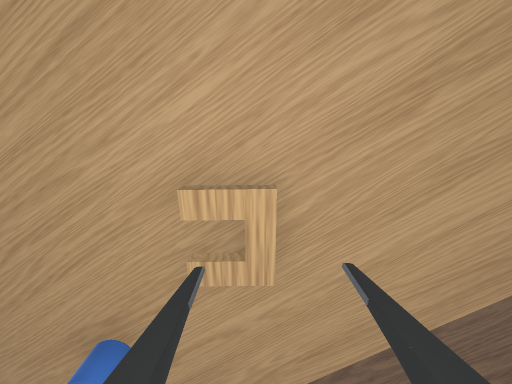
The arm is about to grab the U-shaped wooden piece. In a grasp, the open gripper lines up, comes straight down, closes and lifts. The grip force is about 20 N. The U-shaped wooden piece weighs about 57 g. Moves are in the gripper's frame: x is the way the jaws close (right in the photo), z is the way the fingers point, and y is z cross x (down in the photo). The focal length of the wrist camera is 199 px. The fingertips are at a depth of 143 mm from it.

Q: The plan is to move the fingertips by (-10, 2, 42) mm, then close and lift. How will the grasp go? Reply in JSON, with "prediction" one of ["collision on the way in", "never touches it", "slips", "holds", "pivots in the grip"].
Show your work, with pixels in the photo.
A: Open fingertips: (205, 241) and (311, 238)
Their height above the table: 18 mm
Way in: clear.
Between the pads: nothing. They close 4 mm short of it.
Answer: {"prediction": "never touches it"}

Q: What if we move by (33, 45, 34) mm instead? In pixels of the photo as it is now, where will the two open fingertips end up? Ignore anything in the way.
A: (252, 284) and (357, 282)

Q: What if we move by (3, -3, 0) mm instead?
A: (208, 265) and (346, 261)

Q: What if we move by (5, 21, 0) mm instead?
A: (214, 291) and (346, 288)

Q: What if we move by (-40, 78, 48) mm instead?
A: (185, 302) and (278, 299)
